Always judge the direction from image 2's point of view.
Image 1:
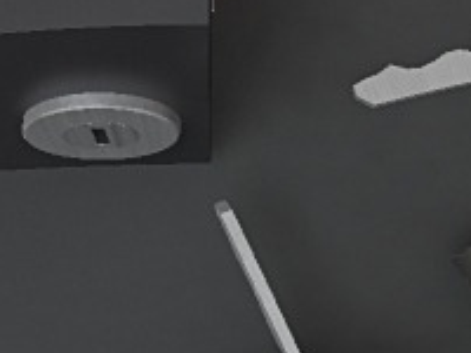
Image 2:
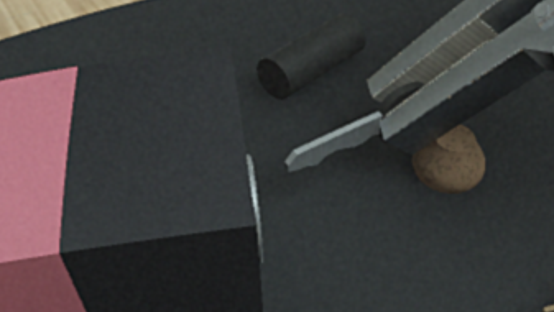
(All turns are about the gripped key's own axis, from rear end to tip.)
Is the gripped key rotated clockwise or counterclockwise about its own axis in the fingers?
counterclockwise

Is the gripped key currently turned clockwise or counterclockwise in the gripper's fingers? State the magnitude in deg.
counterclockwise, 7°
